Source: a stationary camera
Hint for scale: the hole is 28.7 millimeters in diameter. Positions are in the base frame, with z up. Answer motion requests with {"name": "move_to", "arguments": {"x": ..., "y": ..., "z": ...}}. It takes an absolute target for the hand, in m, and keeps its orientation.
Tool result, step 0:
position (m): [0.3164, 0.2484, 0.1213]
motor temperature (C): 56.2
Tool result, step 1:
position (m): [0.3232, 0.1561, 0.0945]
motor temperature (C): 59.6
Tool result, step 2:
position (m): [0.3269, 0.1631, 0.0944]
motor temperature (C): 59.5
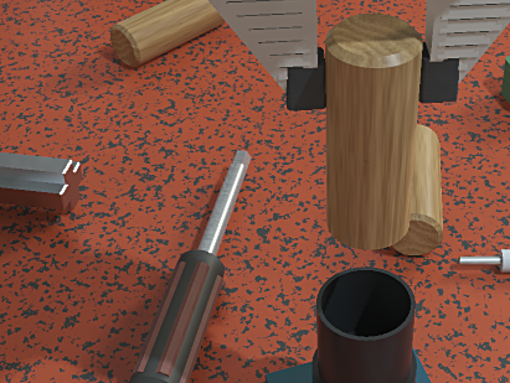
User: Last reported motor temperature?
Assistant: 59.5 C
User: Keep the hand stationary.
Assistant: {"name": "move_to", "arguments": {"x": 0.3269, "y": 0.1631, "z": 0.0944}}
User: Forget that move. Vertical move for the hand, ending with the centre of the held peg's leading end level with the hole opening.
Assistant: {"name": "move_to", "arguments": {"x": 0.3269, "y": 0.1631, "z": 0.0612}}
